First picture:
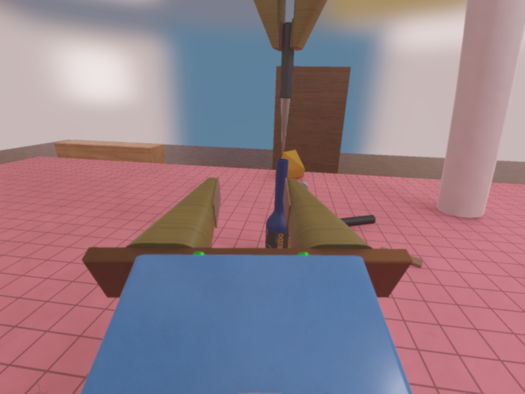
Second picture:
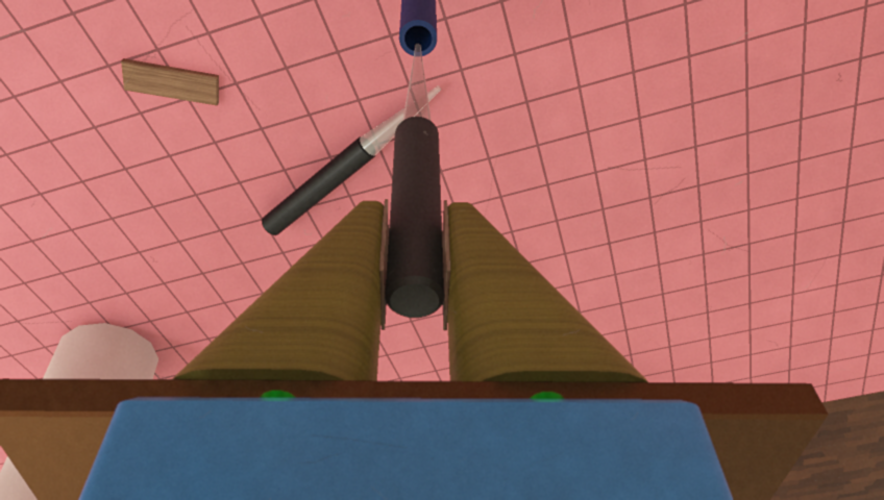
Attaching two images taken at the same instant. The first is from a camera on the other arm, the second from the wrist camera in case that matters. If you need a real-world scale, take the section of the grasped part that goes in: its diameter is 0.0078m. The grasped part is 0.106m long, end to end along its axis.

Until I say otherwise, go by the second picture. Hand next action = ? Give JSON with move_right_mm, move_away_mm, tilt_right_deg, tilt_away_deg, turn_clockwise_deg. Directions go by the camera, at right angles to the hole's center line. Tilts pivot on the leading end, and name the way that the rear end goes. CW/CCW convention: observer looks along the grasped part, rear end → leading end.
{"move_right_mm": 0.0, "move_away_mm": 0.0, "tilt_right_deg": 0, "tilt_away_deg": 0, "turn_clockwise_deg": 0}
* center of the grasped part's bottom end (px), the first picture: [282, 154]
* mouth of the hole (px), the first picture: [282, 159]
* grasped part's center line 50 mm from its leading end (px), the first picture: [285, 97]
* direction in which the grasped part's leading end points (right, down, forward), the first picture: [-0.03, 0.94, 0.34]
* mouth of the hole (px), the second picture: [418, 38]
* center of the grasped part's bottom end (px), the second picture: [418, 46]
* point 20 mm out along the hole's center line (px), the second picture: [417, 68]
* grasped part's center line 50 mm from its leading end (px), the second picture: [416, 135]
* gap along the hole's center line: 5.4 mm
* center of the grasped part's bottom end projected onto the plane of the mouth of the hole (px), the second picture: [418, 38]
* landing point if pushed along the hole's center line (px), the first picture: [282, 159]
